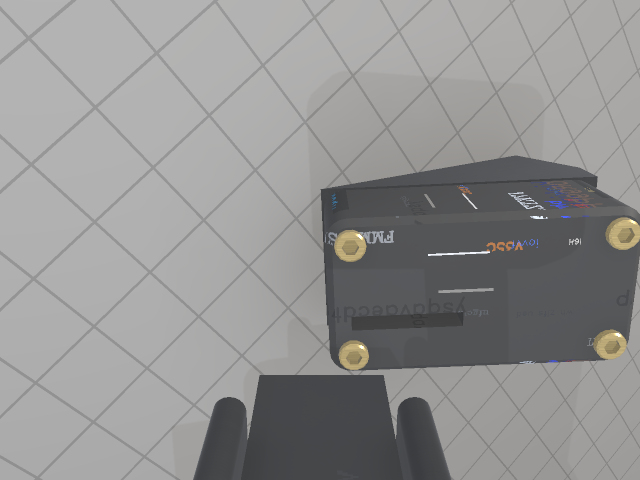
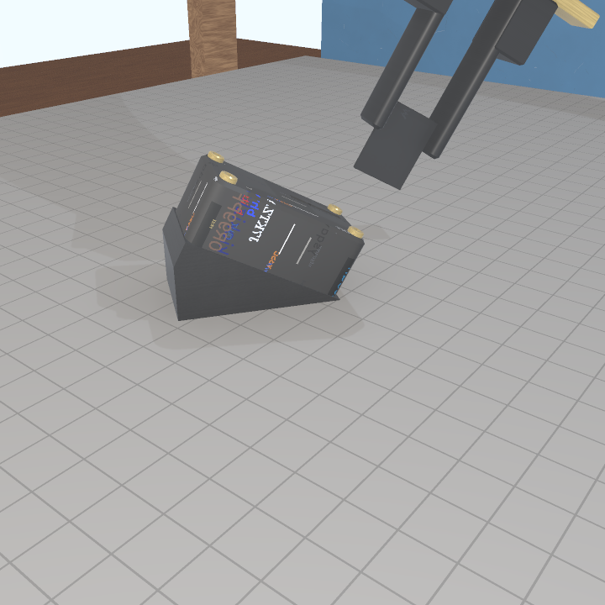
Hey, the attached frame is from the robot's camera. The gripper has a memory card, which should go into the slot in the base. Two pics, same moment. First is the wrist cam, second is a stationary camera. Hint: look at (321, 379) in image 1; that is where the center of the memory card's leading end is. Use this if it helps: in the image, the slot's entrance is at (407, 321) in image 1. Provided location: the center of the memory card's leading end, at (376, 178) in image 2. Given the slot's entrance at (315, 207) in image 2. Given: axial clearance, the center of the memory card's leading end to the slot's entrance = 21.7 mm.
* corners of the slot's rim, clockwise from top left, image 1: (351, 316), (463, 312), (463, 325), (351, 330)
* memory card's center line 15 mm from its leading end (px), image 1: (321, 426)
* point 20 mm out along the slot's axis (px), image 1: (421, 367)
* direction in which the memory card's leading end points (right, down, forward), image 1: [0.00, -0.32, 0.95]
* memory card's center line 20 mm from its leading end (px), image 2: (400, 136)
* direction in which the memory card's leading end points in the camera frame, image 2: [-0.46, 0.83, 0.30]
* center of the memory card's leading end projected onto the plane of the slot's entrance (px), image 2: (352, 222)
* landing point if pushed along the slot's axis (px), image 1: (321, 327)
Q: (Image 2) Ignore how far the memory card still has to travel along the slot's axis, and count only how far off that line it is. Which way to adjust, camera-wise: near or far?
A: Near.
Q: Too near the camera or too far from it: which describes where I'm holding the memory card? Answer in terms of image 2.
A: Too far from it.
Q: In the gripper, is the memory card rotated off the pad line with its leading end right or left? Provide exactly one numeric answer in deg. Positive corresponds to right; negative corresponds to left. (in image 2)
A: 0.0
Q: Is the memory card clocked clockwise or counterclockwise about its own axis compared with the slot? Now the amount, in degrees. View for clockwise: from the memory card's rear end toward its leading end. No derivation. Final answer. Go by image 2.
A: 2.7 degrees clockwise
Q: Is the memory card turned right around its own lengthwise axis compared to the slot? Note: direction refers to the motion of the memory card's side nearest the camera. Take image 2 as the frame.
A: no
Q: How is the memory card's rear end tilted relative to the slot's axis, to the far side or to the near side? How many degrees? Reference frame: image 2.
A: 0.0 degrees
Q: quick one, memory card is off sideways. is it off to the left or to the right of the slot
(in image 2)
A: to the right
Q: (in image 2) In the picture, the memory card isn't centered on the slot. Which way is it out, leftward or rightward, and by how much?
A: Rightward, 17.2 mm
